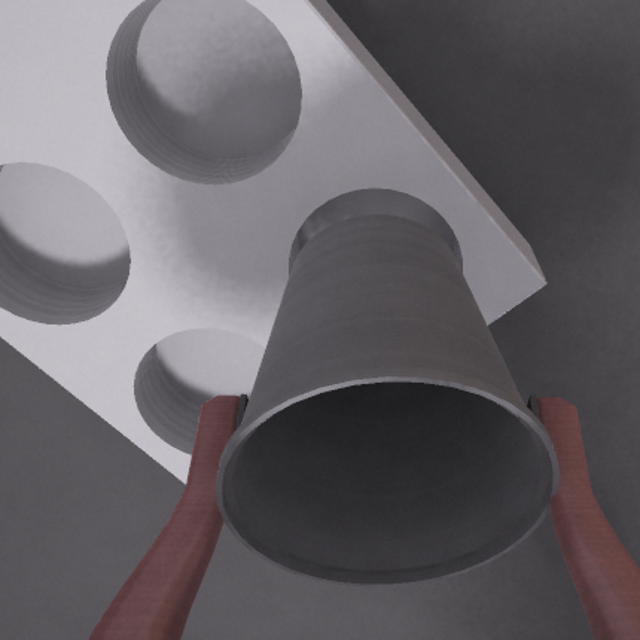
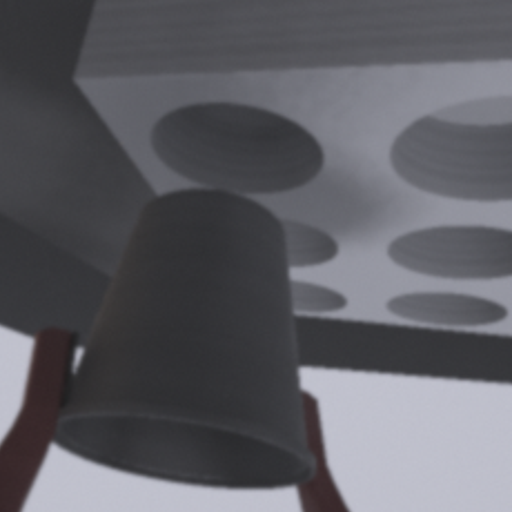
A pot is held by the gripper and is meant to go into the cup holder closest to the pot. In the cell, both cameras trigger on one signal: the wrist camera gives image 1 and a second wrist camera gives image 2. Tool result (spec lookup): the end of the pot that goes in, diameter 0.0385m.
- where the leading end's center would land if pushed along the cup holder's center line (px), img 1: (376, 248)
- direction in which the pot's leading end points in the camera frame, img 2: [0.15, -0.85, 0.50]

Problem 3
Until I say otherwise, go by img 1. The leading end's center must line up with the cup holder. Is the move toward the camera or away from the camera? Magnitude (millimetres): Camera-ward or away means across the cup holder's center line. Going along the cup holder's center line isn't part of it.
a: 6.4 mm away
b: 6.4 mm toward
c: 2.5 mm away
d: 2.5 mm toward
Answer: a

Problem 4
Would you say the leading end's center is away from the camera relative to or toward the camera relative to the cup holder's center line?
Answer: toward
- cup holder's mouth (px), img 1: (375, 271)
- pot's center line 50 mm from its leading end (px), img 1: (386, 465)
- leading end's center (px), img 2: (210, 235)
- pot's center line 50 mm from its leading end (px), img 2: (182, 426)

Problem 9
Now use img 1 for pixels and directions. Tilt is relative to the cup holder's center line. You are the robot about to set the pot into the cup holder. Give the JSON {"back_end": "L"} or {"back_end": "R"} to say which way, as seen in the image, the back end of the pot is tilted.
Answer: {"back_end": "R"}

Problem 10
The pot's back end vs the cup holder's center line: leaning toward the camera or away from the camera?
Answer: away

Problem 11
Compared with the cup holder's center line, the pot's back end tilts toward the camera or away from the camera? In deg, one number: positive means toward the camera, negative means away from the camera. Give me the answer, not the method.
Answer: -11.9
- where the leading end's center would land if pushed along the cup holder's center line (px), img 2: (223, 163)
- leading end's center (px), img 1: (375, 285)
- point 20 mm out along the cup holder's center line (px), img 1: (374, 308)
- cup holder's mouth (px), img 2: (235, 154)

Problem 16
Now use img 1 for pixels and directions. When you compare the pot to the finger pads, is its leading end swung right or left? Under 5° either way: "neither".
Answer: neither

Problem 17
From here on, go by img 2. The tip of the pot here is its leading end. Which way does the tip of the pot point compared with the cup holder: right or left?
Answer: Left

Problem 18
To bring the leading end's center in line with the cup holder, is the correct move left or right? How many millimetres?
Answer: right, 2.6 mm
